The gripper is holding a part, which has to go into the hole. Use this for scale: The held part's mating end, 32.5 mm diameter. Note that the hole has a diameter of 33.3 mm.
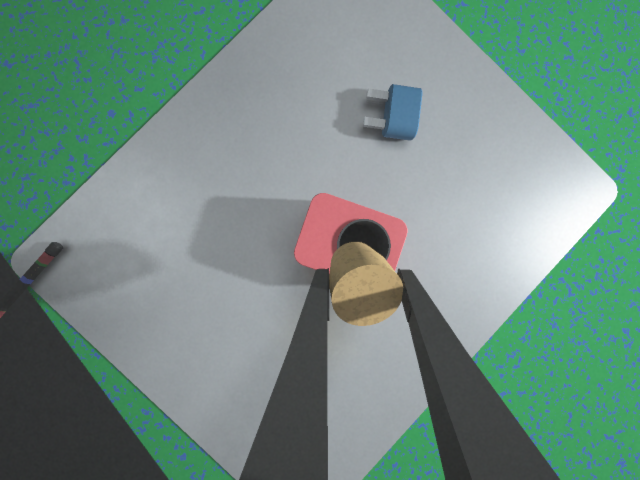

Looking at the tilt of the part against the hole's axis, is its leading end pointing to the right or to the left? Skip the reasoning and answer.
Left
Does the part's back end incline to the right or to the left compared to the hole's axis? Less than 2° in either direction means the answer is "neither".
Right
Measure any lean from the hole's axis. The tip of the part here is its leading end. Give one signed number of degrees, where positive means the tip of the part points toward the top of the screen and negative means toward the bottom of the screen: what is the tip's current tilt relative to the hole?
26
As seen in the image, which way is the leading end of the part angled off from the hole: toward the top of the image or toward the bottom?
top
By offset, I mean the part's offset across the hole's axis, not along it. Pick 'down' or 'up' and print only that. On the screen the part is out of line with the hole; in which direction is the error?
down
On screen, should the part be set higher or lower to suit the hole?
higher
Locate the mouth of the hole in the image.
[364, 245]
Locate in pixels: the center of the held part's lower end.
[353, 262]
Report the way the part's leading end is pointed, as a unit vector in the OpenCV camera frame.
[-0.11, -0.42, 0.90]
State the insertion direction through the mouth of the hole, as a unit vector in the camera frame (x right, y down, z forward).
[-0.05, 0.02, 1.00]
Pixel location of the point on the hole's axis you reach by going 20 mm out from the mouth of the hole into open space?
[370, 245]
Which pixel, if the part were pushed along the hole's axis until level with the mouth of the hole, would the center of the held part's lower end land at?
[345, 259]
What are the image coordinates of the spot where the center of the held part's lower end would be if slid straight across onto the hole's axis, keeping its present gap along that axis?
[374, 245]
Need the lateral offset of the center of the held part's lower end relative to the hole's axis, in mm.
15.5 mm
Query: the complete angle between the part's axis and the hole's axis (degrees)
26°
